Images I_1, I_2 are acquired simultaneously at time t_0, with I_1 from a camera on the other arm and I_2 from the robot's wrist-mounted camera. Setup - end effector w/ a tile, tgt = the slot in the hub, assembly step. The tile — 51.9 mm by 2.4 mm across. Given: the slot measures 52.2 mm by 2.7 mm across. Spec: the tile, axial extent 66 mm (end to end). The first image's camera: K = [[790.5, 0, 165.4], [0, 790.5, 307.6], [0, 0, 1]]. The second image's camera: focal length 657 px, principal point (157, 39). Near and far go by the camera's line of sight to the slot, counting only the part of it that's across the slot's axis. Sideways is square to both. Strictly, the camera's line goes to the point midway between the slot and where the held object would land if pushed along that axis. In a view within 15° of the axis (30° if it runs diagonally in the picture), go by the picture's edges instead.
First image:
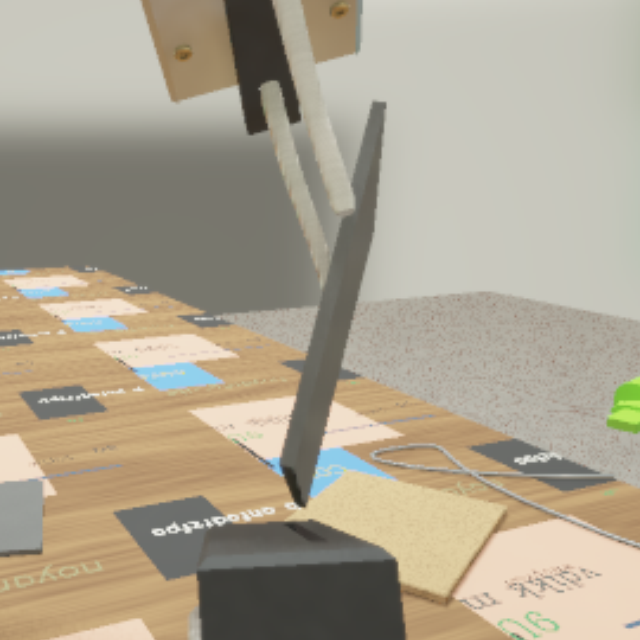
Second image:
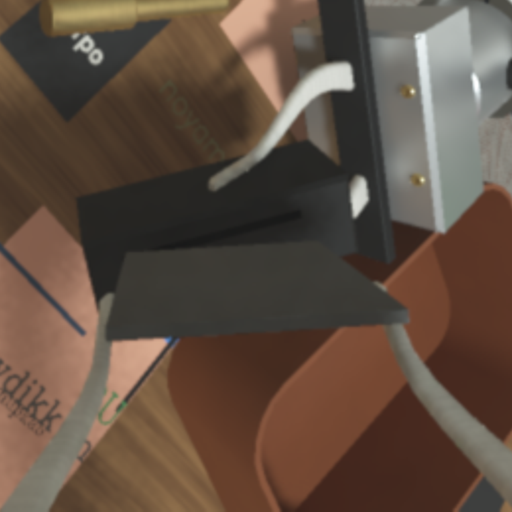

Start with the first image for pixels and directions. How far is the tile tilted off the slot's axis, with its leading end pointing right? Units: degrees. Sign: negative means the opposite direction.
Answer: -19
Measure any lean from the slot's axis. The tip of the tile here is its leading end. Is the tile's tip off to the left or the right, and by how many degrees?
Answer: The left, 19°
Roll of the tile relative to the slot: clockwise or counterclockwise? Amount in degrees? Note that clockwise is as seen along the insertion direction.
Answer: 9° clockwise
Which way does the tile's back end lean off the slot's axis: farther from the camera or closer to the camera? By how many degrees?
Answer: 8° farther
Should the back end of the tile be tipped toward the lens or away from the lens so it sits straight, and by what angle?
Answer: Toward the lens, 8°
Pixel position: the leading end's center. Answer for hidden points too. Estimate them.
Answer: (294, 490)
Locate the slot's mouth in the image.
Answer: (301, 530)
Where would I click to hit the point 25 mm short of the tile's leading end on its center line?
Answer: (326, 362)
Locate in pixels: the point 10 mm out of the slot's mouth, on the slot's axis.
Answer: (296, 473)
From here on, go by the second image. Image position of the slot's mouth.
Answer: (214, 236)
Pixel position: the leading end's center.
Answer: (222, 251)
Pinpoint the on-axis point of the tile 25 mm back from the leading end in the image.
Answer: (232, 271)
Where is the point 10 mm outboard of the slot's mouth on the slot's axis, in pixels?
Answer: (223, 254)
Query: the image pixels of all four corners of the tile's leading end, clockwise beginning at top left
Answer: (126, 252), (317, 240), (318, 249), (126, 261)
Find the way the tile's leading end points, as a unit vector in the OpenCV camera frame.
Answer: [0.01, 0.13, 0.99]
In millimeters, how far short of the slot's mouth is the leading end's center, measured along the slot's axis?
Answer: 7.0 mm
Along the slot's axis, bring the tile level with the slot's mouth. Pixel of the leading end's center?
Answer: (215, 238)
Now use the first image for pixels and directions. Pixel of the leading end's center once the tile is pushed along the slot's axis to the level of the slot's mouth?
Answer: (298, 530)
